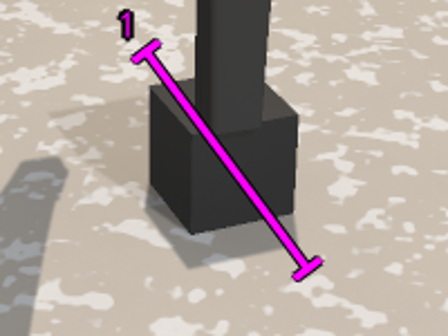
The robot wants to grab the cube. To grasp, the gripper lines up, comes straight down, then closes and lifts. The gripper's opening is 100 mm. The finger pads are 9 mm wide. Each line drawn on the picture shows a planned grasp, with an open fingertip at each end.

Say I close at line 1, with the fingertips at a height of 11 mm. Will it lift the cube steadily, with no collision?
Yes.
